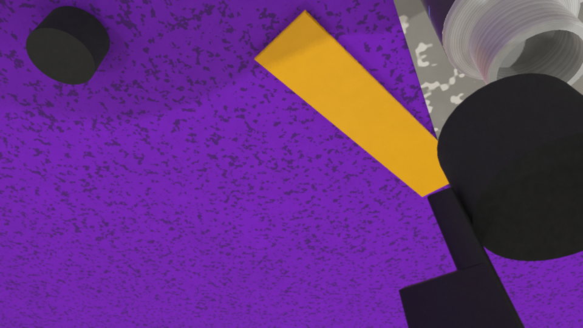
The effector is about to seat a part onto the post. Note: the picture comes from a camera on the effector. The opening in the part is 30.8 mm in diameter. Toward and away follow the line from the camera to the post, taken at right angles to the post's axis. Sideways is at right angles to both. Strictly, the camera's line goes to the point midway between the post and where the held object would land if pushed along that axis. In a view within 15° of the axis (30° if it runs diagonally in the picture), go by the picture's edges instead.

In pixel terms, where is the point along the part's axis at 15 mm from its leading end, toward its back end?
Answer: [536, 174]
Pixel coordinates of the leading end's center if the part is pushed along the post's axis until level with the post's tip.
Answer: [468, 64]
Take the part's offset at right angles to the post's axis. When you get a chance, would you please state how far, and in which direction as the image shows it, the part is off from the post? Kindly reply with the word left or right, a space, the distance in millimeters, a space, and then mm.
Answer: left 15.5 mm
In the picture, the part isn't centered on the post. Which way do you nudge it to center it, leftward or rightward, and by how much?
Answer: Rightward, 15.5 mm
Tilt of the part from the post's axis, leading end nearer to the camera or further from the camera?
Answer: further
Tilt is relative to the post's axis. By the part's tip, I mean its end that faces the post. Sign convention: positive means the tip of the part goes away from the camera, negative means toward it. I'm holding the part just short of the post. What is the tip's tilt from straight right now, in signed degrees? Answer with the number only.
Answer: 6.5
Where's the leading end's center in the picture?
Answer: [506, 137]
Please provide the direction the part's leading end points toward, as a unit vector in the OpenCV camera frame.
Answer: [0.00, -0.60, 0.80]
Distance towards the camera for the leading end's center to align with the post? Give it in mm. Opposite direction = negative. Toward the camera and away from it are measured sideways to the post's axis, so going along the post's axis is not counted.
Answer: -15.4
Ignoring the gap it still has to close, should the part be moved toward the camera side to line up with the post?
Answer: No
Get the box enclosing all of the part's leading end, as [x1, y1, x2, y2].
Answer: [436, 73, 581, 189]
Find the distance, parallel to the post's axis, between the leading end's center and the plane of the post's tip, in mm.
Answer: 32.5 mm
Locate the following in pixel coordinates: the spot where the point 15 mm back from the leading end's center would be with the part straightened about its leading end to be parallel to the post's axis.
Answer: [530, 182]
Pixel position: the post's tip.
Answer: [539, 67]
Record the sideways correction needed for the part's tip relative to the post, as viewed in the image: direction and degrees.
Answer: Right, 7.5°
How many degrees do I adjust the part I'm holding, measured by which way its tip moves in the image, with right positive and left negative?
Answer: 7.5°
